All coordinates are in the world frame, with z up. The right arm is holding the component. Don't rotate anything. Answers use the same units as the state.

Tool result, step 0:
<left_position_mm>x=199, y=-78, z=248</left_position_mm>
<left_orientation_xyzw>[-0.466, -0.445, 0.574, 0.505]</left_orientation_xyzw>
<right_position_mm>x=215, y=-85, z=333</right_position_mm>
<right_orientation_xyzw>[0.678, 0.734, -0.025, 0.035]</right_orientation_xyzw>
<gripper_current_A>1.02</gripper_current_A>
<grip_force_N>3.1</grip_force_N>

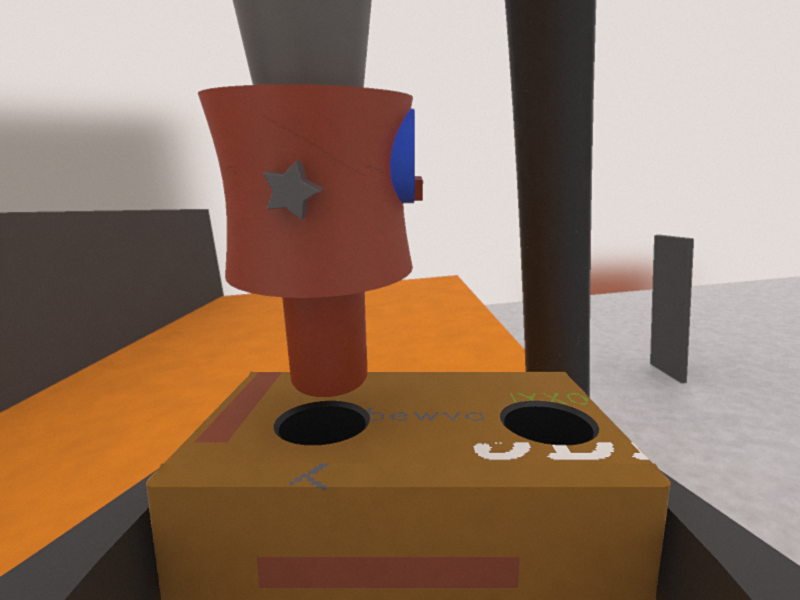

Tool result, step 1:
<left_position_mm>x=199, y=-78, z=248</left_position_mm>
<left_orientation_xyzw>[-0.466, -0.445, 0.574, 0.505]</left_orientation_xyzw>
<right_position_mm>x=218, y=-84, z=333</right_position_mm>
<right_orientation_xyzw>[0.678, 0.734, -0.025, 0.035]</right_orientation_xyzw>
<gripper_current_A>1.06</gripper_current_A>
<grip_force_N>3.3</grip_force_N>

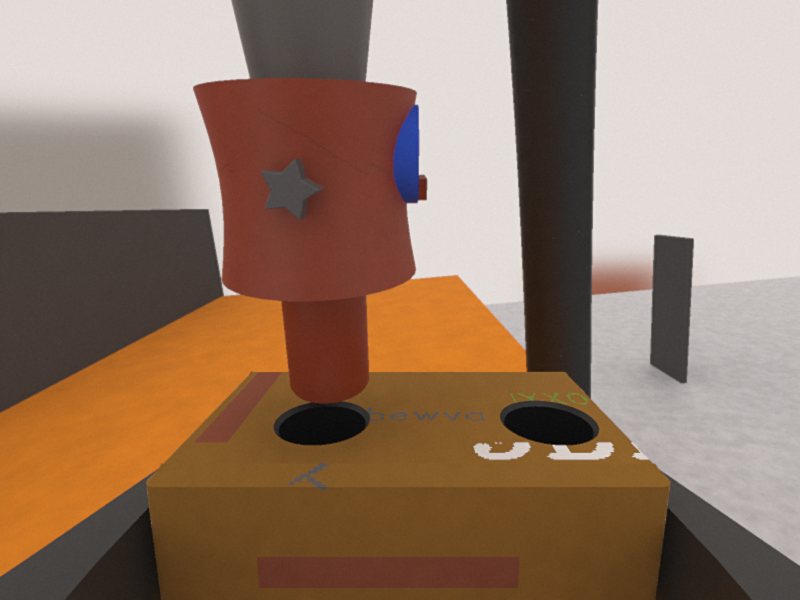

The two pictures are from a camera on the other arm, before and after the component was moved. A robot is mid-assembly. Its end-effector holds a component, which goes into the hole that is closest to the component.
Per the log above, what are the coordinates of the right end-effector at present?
x=218, y=-84, z=333

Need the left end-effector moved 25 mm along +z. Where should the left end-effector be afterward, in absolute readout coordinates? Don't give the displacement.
x=199, y=-78, z=273
